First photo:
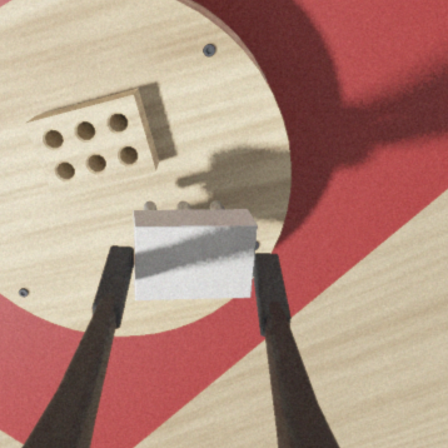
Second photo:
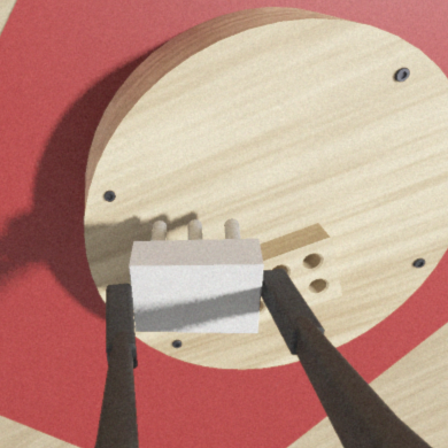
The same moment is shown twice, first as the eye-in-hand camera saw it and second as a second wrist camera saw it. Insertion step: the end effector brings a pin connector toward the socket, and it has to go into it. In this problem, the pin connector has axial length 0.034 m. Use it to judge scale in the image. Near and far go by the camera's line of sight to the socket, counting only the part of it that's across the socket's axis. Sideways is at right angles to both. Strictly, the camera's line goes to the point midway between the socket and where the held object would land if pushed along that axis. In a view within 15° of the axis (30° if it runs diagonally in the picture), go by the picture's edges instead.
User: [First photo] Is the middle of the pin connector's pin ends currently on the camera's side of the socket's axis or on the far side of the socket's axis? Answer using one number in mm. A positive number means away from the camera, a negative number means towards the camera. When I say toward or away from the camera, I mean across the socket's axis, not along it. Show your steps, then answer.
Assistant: The first photo: leading end at (182, 222), socket at (91, 147)
The second photo: leading end at (195, 240), socket at (283, 285)
Let g be the gap along the axis, d the offset away from the first photo's camera, and s the offset to the right in the first photo
s ≈ 39.9 mm
In the first photo it looks 1.1 mm out along the axis: 0.35 g + 0.9 d - 0.27 s = 1.1
In the second photo it looks -27.6 mm out along the axis: 0.63 g - 0.52 d - 0.58 s = -27.6
Solving: g = 2.9 mm, d = 12.1 mm
Answer: +12.1

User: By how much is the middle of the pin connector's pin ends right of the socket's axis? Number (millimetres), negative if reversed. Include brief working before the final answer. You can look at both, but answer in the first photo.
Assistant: Leading end at (182, 222), socket at (91, 147)
Gap along the axis ≈ 2.9 mm
Pushed straight in, it lands at (183, 219)
Its miss has a component of 111.5 px right
Scale that way ≈ 2.8 px/mm
Offset = 111.5 / 2.8 = 39.8 mm
Answer: +39.8

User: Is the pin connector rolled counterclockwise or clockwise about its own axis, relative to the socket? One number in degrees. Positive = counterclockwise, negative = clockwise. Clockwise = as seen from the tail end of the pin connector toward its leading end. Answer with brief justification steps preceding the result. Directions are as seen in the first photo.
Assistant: Across its leading end, its midline runs from (145, 222) to (219, 221)
Matched to the socket, that would run from (146, 232) to (218, 211)
So it's rolled about 17° clockwise
Answer: -17

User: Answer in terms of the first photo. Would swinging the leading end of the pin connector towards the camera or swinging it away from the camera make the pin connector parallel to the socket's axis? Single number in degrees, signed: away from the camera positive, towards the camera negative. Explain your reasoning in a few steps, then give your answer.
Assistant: Leading end at (182, 222)
30 mm back along its center line: (193, 257)
If it were straight, that would be at (176, 260)
The difference has a component of 8.1 px towards the camera
At about 2.84 px/mm, that's 8.1 / 2.84 = 2.9 mm
Its tail end leans asin(2.9 / 30) = 6° that way, so its leading end points away from the camera
Answer: -6

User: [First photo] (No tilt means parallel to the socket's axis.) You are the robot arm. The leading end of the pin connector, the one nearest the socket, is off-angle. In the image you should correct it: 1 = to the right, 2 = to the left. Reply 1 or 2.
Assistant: 1

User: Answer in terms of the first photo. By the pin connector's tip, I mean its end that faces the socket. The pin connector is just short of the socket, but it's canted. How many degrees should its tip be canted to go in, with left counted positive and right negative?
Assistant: -9°
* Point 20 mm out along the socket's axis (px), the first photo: (78, 165)
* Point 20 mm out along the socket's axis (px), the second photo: (301, 317)
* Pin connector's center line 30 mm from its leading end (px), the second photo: (194, 292)
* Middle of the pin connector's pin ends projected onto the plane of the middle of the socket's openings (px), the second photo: (193, 236)

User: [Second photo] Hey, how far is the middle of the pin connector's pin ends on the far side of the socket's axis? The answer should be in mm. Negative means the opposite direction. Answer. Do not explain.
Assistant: -36.3

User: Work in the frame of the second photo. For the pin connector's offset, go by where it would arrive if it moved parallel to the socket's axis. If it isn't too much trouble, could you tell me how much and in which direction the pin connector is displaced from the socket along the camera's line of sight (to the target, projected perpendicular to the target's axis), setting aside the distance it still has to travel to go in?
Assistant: 36.3 mm toward the camera
